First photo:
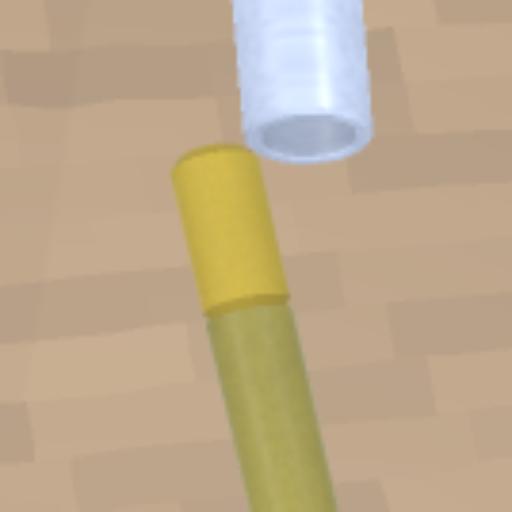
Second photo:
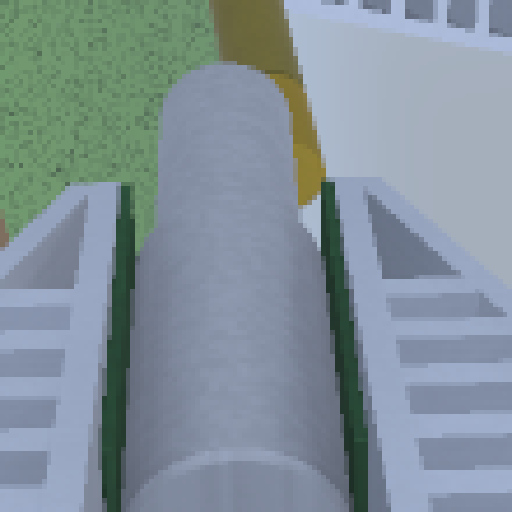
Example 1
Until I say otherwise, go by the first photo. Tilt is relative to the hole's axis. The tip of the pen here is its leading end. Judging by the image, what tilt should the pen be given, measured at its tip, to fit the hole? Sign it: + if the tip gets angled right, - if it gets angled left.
8°
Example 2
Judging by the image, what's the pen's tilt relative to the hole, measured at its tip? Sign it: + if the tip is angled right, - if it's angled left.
-8°
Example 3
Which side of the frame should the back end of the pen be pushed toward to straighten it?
Left
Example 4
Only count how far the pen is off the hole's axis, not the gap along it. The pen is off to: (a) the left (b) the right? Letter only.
a
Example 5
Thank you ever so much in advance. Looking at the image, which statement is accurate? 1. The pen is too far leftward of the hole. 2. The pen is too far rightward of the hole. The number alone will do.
1
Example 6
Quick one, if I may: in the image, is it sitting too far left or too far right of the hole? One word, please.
left
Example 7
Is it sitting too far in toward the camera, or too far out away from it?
Too far in toward the camera
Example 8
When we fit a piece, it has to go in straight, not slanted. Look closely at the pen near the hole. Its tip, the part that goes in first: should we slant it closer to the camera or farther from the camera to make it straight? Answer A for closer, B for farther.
B
